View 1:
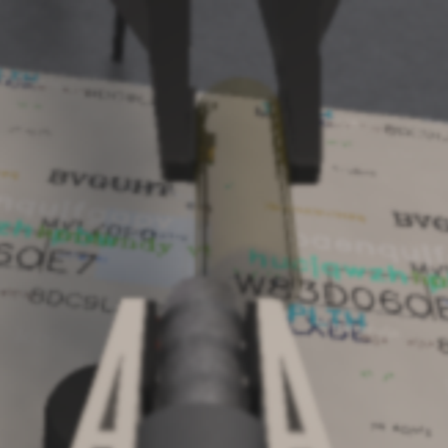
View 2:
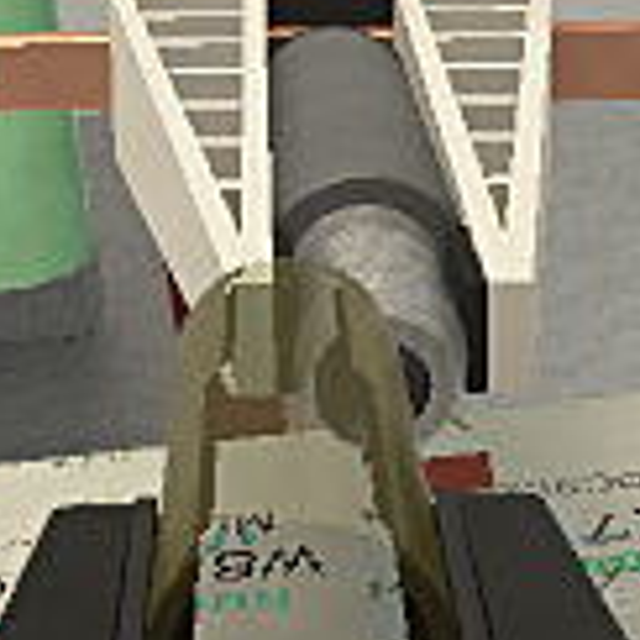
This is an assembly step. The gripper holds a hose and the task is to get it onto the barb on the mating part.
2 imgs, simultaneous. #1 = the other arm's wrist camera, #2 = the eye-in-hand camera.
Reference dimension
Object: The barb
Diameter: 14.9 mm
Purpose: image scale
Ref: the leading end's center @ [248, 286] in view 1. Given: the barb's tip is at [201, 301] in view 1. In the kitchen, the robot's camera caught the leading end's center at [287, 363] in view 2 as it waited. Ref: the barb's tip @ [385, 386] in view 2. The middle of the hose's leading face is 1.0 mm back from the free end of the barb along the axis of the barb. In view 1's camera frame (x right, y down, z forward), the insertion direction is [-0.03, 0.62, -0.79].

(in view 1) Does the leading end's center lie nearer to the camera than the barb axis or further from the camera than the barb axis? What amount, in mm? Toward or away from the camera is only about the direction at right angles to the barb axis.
Nearer, 2.1 mm
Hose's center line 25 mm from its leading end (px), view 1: [242, 194]
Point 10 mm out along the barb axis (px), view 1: [201, 261]
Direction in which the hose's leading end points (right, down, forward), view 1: [-0.03, 0.62, -0.79]
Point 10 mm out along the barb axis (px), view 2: [393, 430]
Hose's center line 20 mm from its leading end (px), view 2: [291, 454]
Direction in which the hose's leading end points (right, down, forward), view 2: [0.07, -0.18, 0.98]
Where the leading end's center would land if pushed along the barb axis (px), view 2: [287, 359]
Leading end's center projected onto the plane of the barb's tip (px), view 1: [248, 290]
